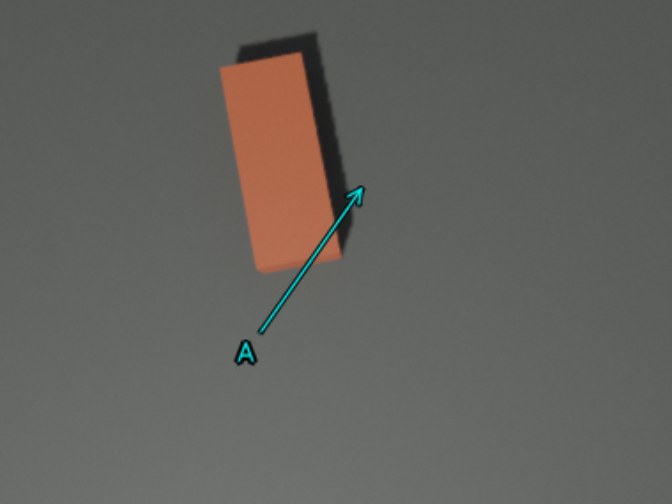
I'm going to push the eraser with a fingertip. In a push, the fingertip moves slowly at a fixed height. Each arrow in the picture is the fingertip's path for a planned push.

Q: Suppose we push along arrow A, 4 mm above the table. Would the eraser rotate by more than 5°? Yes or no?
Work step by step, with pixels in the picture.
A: The push goes from [260, 332] to [361, 189].
In the picture, it goes mostly up.
The center of mass is at [281, 164].
The push's line passes right of the center of mass.
Pushing up, right of the center of mass, turns it counterclockwise.
Answer: Yes
